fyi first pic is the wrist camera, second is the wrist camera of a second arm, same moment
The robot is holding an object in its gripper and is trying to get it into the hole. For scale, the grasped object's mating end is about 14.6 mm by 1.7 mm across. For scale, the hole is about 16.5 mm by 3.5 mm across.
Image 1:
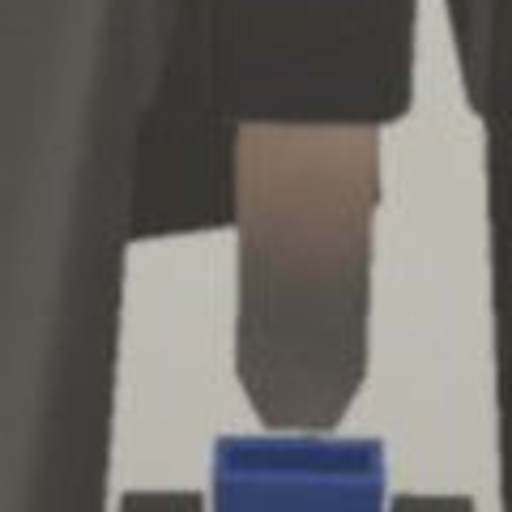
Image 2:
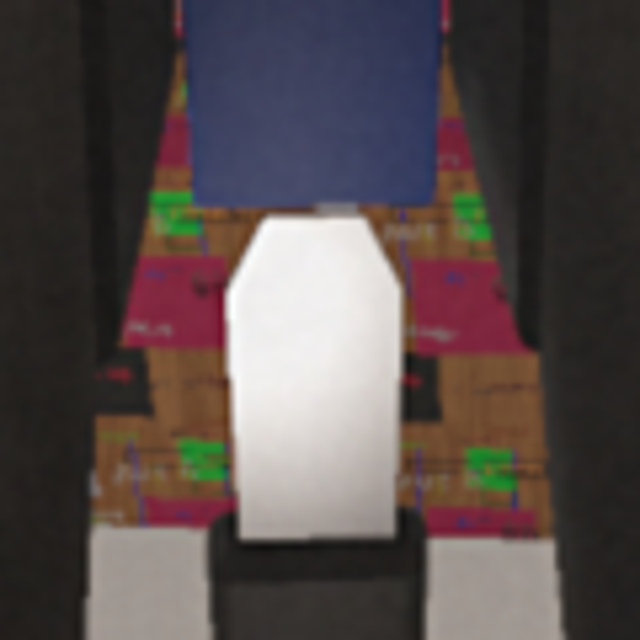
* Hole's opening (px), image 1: [298, 459]
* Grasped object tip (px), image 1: [299, 428]
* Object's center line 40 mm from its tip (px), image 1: [308, 113]
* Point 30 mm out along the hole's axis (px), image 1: [305, 230]
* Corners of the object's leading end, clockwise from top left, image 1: [264, 425], [334, 426], [334, 432], [264, 431]
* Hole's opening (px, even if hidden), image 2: [314, 178]
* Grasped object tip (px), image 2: [314, 216]
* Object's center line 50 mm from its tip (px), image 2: [318, 595]
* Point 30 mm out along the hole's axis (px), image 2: [316, 428]
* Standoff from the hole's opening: 4 mm
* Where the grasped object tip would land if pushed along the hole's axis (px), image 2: [314, 178]
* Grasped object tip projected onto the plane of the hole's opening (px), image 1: [298, 459]
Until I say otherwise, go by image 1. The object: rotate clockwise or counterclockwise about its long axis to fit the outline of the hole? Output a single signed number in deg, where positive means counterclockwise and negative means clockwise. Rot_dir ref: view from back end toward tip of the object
0
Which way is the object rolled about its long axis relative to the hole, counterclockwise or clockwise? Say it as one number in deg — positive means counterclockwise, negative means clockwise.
0
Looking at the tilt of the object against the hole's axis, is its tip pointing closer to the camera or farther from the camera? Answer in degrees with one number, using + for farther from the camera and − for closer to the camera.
0
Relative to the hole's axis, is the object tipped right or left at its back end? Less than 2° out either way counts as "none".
none
